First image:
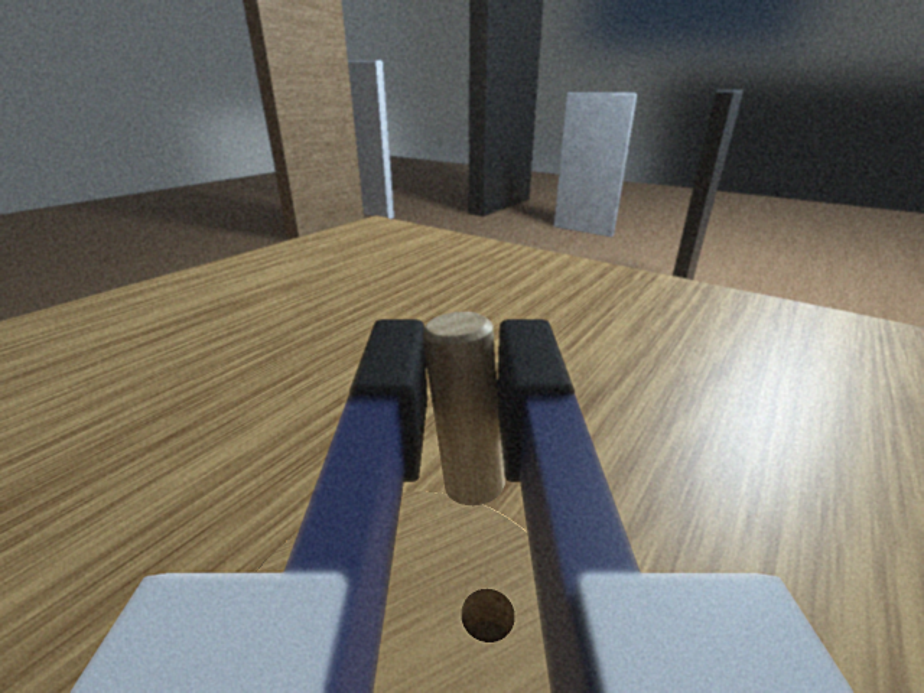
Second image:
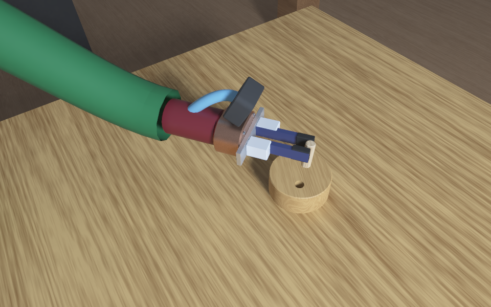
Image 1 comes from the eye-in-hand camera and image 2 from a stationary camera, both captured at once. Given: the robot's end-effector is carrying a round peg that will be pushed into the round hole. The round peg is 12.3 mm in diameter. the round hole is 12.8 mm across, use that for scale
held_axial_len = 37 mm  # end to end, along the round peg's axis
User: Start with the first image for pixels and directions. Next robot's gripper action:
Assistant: Tilt the round peg's top 6 degrees right and 3 degrees to the near side, pivoting on its leading end. Move the round peg 4 mm right and 4 mm to the near side. Then push it straight in.
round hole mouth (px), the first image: (487, 614)
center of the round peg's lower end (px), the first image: (474, 487)
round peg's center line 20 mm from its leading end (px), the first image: (465, 405)
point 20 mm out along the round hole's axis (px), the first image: (490, 560)
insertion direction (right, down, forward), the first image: [0.00, 0.87, 0.50]
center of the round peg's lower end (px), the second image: (305, 165)
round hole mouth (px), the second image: (299, 184)
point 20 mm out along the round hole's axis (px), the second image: (300, 174)
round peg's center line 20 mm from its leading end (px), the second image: (308, 153)
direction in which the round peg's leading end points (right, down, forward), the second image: [-0.06, 0.72, 0.69]
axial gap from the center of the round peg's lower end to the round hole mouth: 37 mm
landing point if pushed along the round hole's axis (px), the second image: (303, 183)
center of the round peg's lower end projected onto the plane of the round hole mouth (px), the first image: (472, 596)

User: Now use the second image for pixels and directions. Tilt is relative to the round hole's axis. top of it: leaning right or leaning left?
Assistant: right

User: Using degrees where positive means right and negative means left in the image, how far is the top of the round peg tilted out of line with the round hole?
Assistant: 5°

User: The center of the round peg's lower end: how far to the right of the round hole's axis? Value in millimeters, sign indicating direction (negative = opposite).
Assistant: 5
